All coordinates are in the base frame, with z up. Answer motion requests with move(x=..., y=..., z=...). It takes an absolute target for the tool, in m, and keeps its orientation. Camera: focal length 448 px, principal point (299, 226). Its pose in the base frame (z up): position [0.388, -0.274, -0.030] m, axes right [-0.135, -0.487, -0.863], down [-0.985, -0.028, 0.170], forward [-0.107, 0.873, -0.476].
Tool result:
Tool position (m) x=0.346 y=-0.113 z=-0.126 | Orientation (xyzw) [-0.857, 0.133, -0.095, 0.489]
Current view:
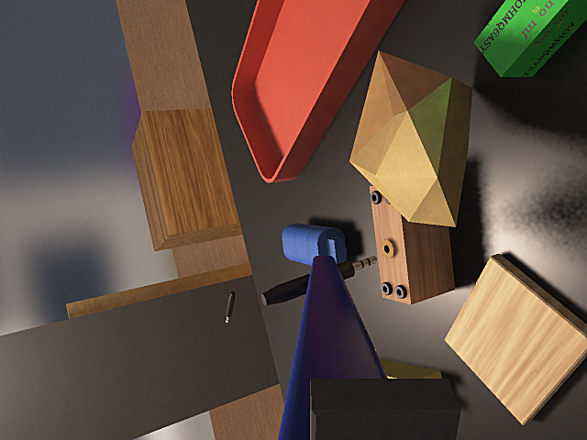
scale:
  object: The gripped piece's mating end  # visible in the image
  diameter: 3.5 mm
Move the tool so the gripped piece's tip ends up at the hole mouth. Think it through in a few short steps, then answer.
Now at x=0.346 y=-0.113 z=-0.126
Move by x=0.002 y=0.006 z=-0.012
x: 0.346 + 0.002 = 0.348
y: -0.113 + 0.006 = -0.107
z: -0.126 - 0.012 = -0.138
Final answer: move(x=0.348, y=-0.107, z=-0.138)
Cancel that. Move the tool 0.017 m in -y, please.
move(x=0.346, y=-0.130, z=-0.126)
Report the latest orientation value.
[-0.857, 0.133, -0.095, 0.489]
